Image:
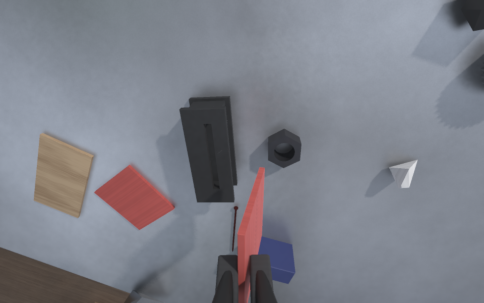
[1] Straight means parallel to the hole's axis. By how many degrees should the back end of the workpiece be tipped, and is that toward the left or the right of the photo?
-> 8°, toward the right.
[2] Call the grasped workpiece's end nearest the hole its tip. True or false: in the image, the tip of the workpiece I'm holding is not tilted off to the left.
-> True
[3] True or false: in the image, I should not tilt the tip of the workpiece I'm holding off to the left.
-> False
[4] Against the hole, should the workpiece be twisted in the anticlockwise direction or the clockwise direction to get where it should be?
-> anticlockwise
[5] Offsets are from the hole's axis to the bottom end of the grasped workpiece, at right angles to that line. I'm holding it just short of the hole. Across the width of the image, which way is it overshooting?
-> To the right.
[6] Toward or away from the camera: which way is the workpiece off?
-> Away from the camera
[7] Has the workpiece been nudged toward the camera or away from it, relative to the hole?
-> Away from it
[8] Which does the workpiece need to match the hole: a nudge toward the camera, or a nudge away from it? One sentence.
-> It needs a nudge toward the camera.
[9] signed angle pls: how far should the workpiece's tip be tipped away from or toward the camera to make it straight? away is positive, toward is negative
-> -3°
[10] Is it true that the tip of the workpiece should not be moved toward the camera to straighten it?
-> No
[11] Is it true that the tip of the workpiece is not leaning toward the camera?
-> Yes
